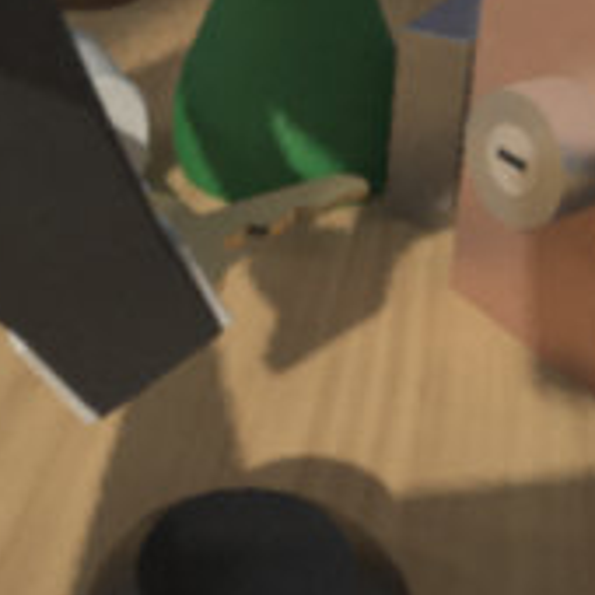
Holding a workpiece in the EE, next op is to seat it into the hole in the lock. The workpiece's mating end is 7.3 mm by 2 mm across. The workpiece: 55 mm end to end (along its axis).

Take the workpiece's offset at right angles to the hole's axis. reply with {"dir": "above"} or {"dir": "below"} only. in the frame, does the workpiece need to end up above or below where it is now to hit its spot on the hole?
{"dir": "below"}
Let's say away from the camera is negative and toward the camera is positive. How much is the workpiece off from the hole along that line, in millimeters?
+3.0 mm
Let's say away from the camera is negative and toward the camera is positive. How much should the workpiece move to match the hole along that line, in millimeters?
-3.0 mm
